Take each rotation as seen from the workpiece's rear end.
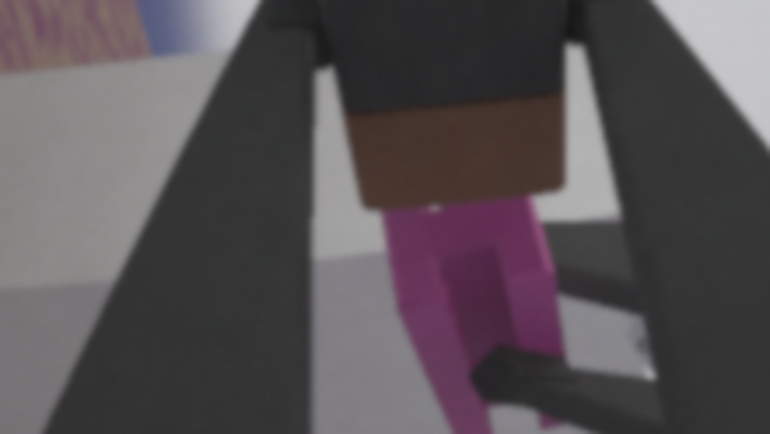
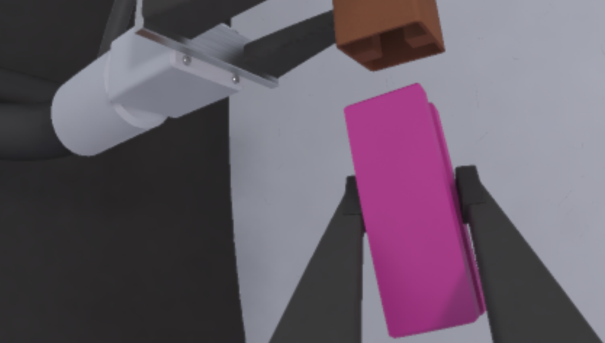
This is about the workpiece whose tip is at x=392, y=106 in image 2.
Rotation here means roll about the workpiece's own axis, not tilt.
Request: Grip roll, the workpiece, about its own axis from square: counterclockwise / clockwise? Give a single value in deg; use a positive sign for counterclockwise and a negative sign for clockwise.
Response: 15

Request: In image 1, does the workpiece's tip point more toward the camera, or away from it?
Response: toward

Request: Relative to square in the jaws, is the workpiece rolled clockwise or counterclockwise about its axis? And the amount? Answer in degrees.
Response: 15° counterclockwise
